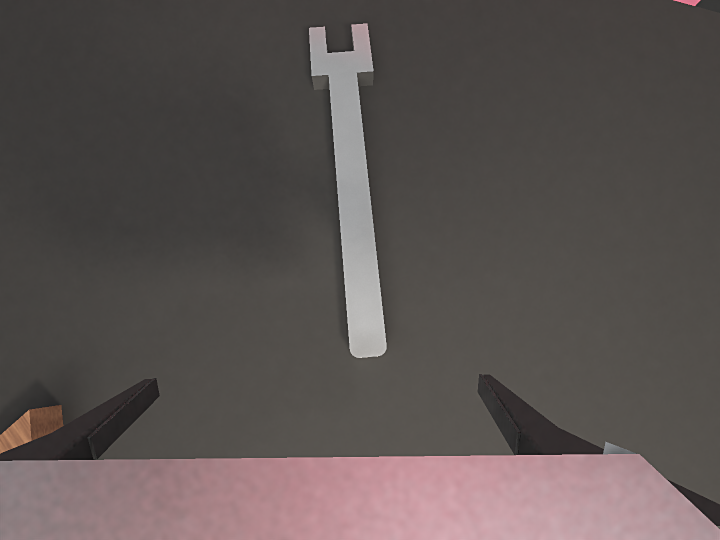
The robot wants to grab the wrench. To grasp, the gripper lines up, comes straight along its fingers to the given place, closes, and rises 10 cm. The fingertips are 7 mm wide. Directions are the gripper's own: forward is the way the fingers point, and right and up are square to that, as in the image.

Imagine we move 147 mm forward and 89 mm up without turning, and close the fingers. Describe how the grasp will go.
It's held firmly, and lifts cleanly.

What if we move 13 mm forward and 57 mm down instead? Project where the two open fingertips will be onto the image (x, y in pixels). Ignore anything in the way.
[203, 492] and [454, 490]

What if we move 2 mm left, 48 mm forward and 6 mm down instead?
[221, 335] and [435, 332]

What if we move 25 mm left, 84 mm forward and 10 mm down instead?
[208, 315] and [380, 312]

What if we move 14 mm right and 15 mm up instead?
[196, 343] and [528, 339]

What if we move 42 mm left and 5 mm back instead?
[7, 398] and [341, 394]

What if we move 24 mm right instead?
[234, 385] and [555, 381]

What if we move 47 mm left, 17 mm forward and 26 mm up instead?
[41, 292] and [329, 288]
